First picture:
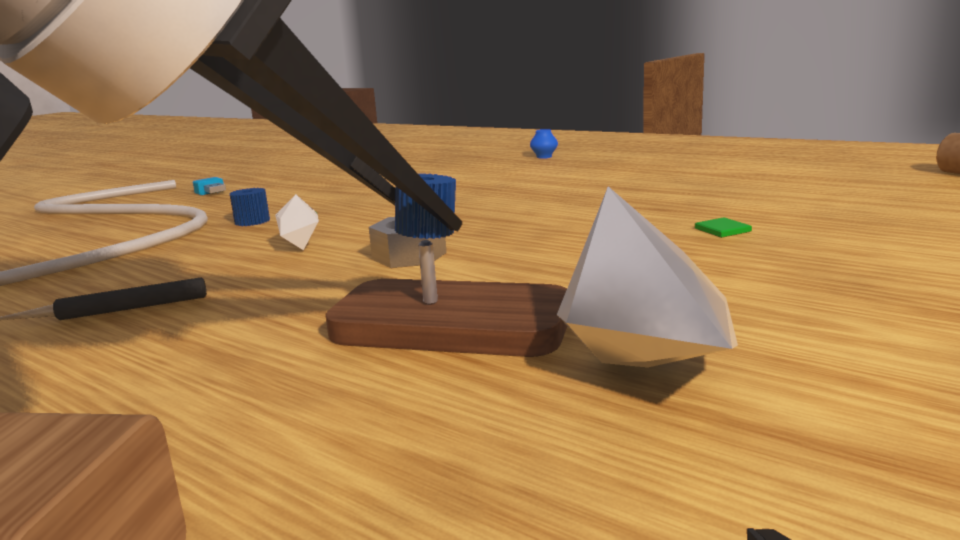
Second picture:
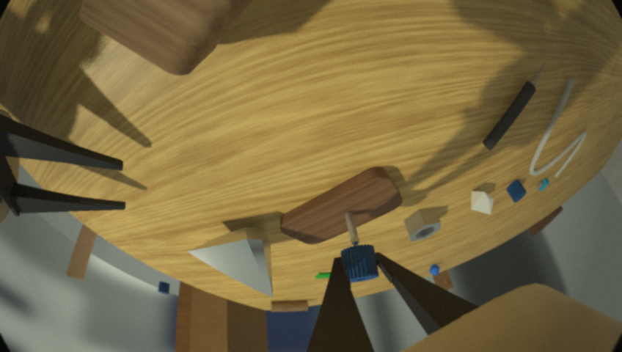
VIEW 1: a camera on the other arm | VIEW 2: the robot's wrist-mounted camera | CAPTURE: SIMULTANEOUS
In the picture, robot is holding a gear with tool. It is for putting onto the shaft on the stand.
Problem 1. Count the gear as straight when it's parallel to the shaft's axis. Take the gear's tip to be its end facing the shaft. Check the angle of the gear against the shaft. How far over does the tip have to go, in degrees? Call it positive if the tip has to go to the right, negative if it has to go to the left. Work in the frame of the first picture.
+7°
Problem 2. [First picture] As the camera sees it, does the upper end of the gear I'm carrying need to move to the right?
No
